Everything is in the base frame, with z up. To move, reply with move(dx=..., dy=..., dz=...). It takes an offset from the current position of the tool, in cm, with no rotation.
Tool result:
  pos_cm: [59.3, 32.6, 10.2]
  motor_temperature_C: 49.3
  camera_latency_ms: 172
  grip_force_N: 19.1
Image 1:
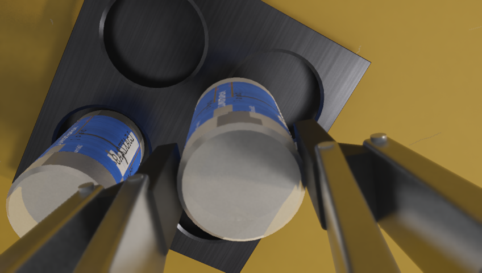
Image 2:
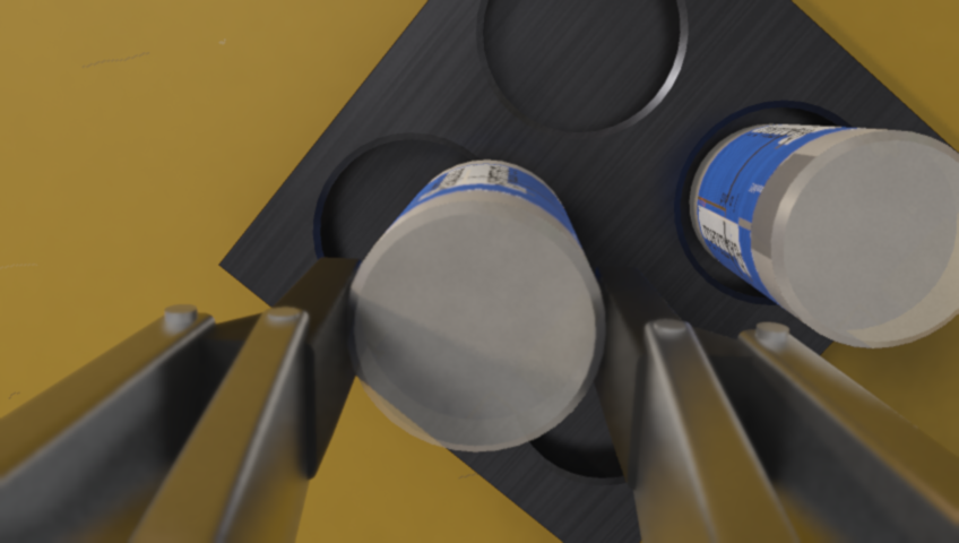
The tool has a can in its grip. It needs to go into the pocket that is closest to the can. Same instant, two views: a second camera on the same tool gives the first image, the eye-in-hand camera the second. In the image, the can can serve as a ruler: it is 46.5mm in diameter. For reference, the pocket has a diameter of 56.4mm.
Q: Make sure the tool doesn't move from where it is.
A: move(dx=0.0, dy=0.0, dz=0.0)
